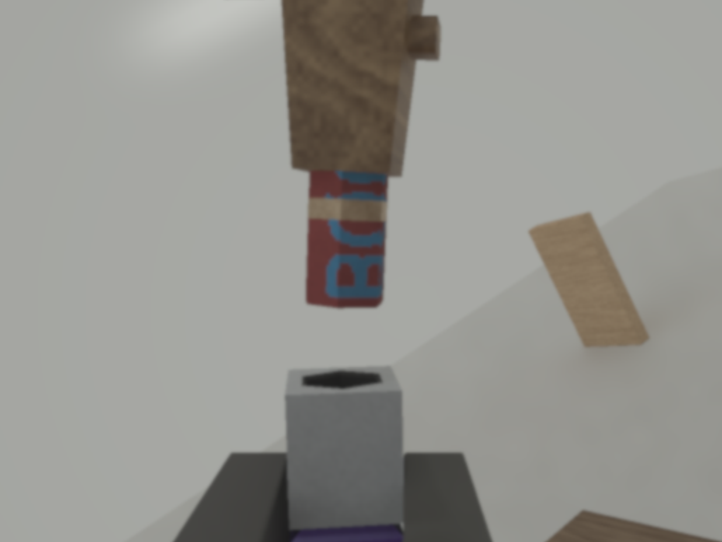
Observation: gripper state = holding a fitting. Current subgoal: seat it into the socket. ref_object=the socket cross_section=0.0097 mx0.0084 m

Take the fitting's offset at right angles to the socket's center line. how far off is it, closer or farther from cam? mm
closer, 5 mm

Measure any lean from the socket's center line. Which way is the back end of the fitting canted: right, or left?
It's canted right.
